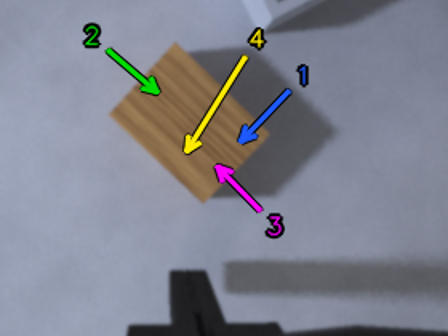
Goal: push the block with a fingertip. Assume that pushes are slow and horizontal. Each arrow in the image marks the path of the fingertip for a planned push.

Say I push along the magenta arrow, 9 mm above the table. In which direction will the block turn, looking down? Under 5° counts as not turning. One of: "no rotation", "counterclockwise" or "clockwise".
no rotation
